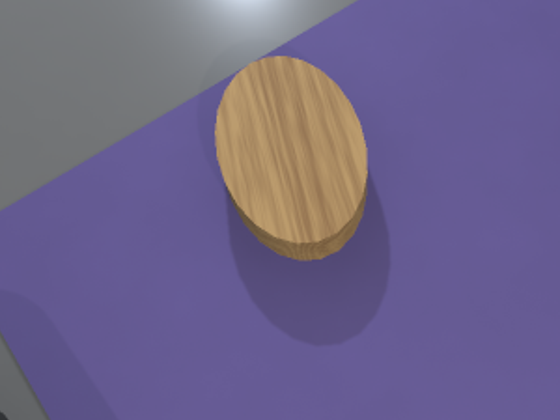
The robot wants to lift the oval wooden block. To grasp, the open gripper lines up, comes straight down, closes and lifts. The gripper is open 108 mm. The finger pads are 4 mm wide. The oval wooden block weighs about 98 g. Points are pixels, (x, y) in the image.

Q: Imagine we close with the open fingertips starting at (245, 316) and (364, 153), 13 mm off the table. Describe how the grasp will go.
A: A finger hits the oval wooden block on the way in.
